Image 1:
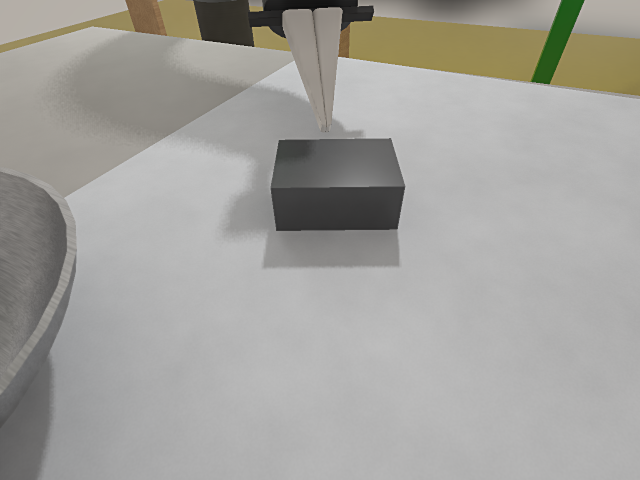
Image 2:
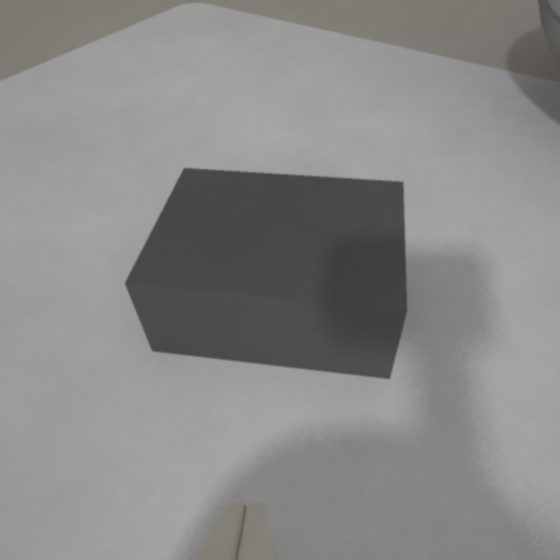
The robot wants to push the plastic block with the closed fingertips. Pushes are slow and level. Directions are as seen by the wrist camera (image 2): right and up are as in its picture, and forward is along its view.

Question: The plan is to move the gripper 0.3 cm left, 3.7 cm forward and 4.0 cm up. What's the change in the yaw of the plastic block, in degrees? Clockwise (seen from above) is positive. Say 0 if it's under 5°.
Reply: 9

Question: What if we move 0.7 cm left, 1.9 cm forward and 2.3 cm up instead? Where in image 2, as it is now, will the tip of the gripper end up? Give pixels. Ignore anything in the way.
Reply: [223, 382]
